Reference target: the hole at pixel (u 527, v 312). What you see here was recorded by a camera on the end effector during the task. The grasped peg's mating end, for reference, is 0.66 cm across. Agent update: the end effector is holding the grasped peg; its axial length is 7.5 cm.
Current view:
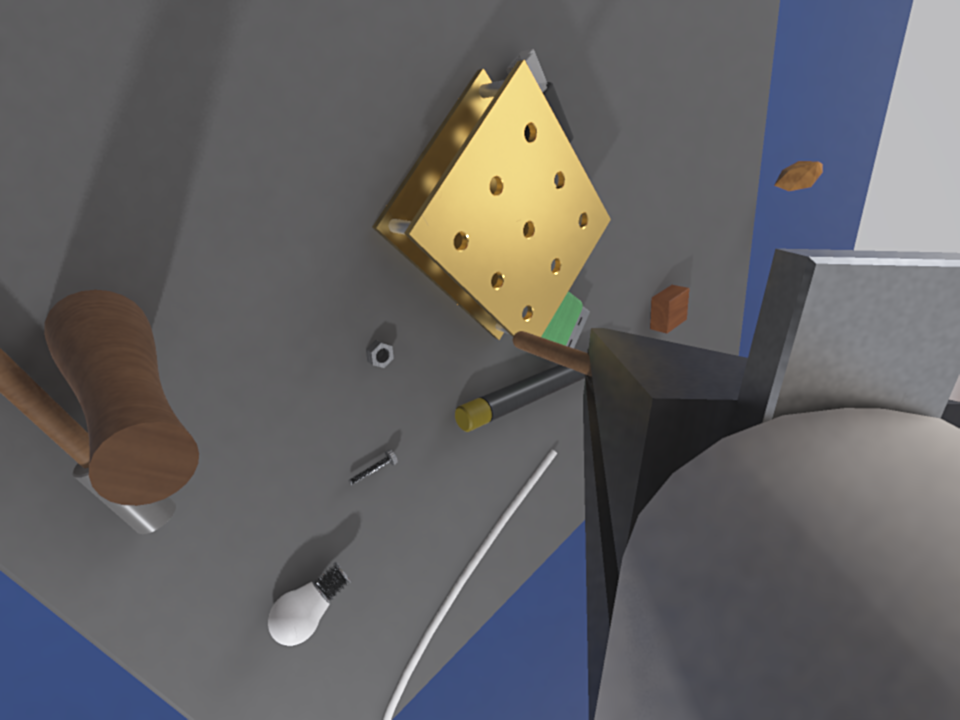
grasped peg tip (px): (515, 337)
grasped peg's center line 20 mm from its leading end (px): (556, 352)
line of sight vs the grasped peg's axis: 49°
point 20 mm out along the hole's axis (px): (562, 323)
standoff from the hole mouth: 24 mm
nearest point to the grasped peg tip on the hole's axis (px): (570, 326)
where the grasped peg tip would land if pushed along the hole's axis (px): (472, 322)
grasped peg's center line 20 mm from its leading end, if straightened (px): (556, 352)
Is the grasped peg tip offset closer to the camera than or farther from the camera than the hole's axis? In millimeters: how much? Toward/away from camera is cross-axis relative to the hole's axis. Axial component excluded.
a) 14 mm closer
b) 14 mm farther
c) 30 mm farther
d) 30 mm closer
d
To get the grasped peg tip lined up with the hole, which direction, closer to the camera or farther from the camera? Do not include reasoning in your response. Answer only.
farther
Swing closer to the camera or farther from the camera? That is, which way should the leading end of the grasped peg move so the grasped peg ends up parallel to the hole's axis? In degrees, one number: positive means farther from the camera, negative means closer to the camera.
0
